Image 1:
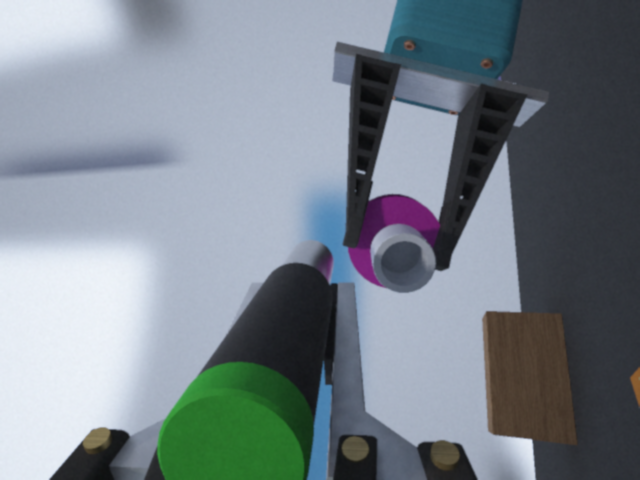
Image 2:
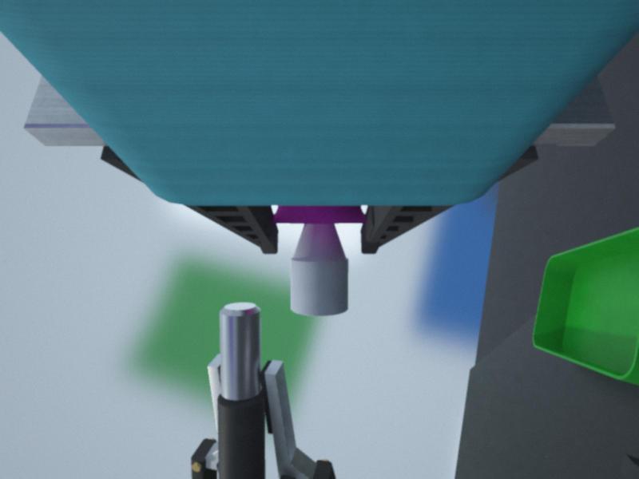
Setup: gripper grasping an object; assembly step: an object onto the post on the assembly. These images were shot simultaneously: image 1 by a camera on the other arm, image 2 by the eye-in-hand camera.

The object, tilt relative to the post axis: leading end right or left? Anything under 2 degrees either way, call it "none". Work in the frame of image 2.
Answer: none
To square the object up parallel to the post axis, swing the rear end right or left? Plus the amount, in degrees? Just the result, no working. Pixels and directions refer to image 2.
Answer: right, 0.1 degrees
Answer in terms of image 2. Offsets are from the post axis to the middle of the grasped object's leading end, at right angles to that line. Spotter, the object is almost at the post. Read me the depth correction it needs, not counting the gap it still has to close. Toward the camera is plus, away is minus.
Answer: -11.7 mm
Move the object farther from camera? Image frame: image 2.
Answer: Yes
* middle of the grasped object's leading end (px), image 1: (404, 263)
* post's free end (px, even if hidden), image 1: (311, 260)
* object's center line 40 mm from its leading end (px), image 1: (393, 241)
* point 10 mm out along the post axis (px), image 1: (314, 254)
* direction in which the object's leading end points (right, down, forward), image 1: [-0.10, 0.20, -0.98]
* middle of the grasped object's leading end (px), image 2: (319, 308)
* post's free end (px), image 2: (240, 306)
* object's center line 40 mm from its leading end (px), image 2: (319, 209)
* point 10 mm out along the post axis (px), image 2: (239, 282)
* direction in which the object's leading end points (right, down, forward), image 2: [0.00, 1.00, 0.06]
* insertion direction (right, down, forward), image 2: [0.00, 1.00, 0.06]
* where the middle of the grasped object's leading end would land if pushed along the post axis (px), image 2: (319, 310)
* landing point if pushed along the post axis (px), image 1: (404, 264)
